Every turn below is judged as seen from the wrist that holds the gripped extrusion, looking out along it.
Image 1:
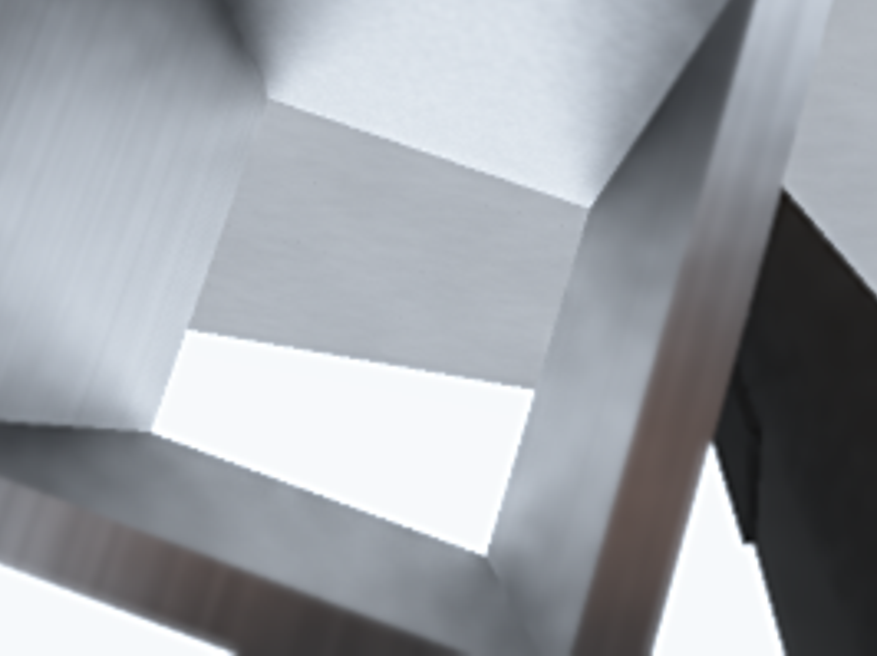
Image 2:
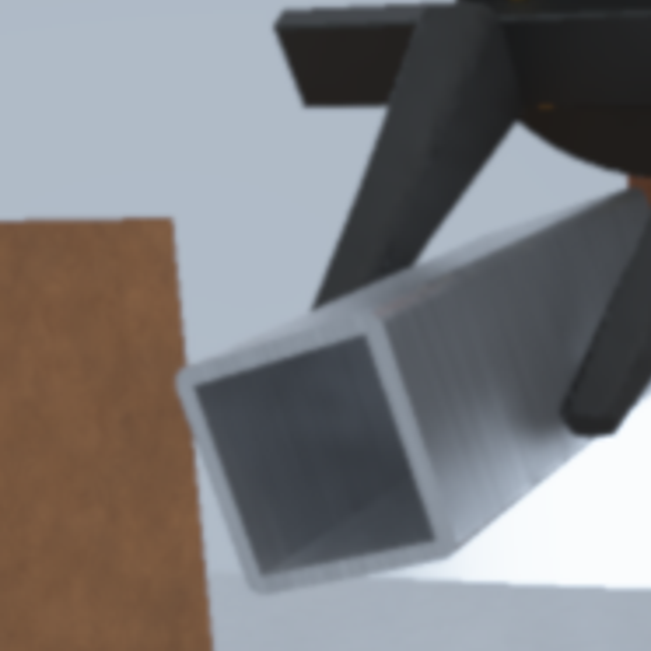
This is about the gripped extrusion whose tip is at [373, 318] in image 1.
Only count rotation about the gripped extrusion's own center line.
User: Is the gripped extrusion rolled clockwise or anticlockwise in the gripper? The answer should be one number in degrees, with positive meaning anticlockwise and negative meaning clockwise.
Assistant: -19
